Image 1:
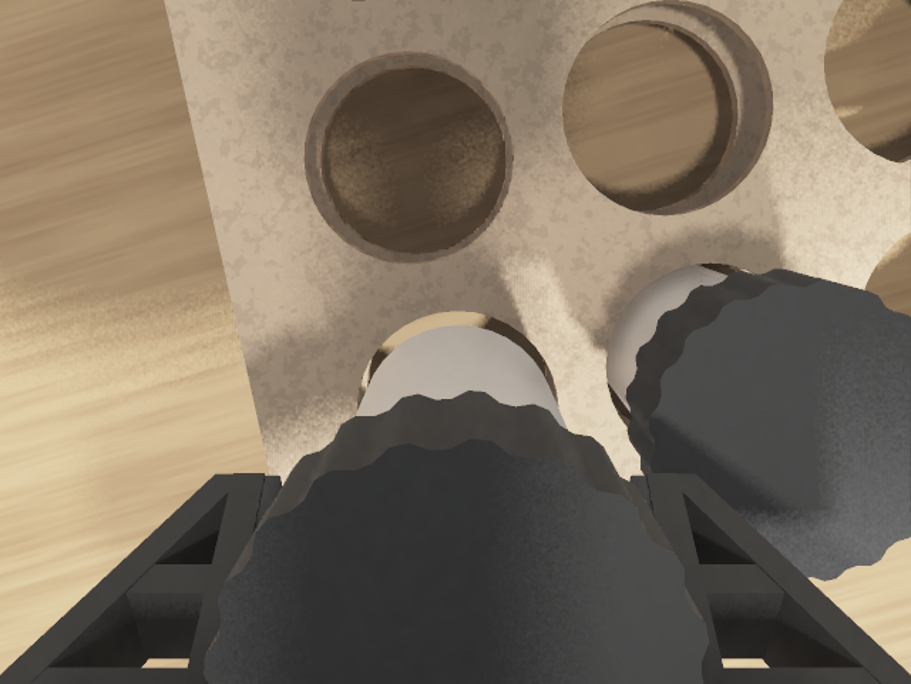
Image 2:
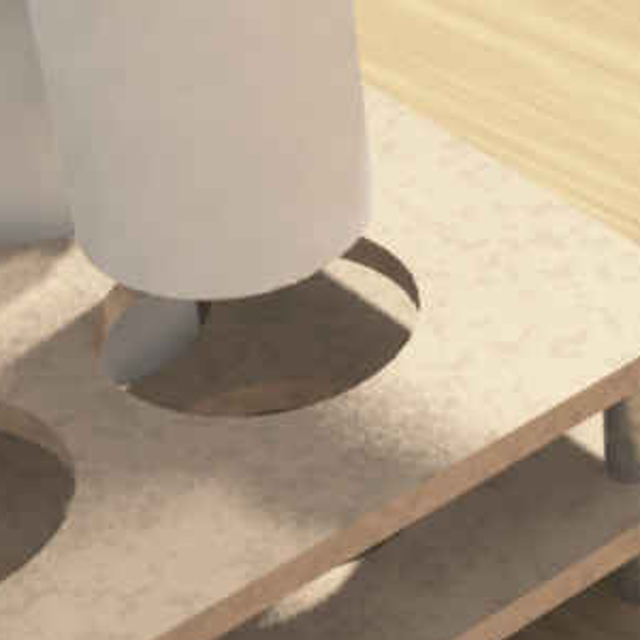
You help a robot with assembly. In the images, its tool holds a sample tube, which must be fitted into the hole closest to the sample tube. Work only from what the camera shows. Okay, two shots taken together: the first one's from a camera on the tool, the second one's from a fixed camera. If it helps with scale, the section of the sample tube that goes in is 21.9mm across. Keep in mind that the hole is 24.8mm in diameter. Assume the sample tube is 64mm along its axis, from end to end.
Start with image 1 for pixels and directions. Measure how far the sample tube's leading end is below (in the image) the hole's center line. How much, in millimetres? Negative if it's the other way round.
-1.1
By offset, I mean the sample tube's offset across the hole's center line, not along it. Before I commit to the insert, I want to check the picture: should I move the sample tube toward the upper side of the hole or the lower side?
Move it toward the lower side in the picture.
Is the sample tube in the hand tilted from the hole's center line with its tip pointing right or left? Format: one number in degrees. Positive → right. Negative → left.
0
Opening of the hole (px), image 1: [457, 411]
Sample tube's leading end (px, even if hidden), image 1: [458, 419]
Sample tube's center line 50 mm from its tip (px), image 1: [458, 585]
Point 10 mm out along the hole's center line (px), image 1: [457, 430]
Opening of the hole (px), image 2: [256, 315]
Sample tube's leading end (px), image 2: [227, 221]
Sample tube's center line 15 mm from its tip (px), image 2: [198, 41]
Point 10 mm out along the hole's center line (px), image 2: [239, 204]
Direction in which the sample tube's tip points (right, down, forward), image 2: [0.06, 0.76, 0.64]
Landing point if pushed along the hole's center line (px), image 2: [243, 319]
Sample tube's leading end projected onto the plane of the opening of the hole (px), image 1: [458, 403]
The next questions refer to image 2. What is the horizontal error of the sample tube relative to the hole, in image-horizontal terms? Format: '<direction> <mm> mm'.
left 1.0 mm
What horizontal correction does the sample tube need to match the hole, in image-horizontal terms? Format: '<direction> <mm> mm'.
right 1.0 mm
